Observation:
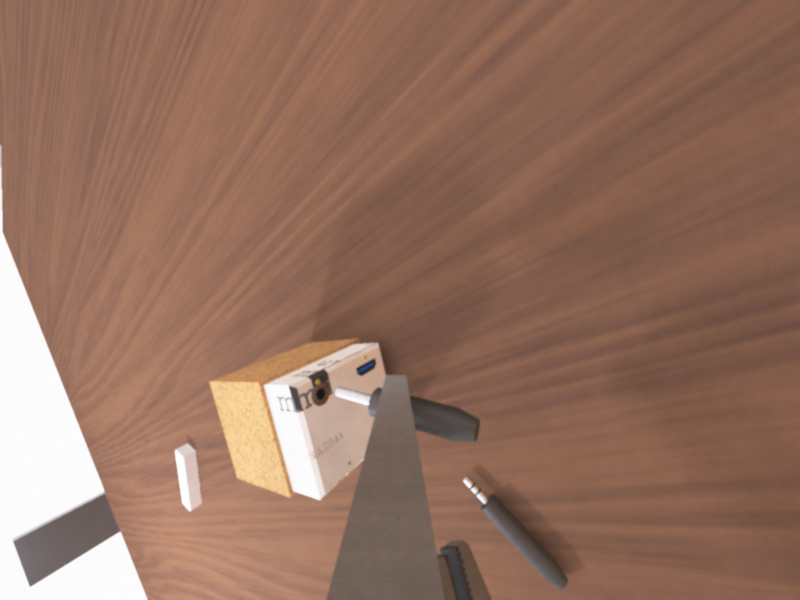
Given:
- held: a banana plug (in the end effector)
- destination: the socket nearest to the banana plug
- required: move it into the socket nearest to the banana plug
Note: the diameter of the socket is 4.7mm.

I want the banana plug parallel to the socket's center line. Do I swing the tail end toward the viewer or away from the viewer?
Toward

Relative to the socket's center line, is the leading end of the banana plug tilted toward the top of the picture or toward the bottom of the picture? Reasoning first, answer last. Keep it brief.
Leading end at (337, 390)
50 mm back along its center line: (459, 425)
If it were straight, that would be at (450, 395)
The difference has a component of 30.6 px toward the bottom of the picture
At about 3.35 px/mm, that's 30.6 / 3.35 = 9.1 mm
Its tail end leans asin(9.1 / 50) = 10° that way, so its leading end points toward the top of the picture
Answer: Up

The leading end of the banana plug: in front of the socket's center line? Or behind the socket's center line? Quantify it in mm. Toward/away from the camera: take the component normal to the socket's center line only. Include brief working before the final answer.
Leading end at (337, 390), socket at (320, 394)
Gap along the axis ≈ 9.1 mm
Pushed straight in, it lands at (322, 390)
Its miss has a component of 1.2 px away from the viewer
Scale that way ≈ 1.93 px/mm
Offset = 1.2 / 1.93 = 0.6 mm
Answer: 0.6 mm behind
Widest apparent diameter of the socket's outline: 12 px
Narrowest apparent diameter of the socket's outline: 9 px
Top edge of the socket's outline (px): (321, 388)
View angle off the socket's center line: 40°
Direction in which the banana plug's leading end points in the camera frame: [-0.89, -0.10, 0.44]
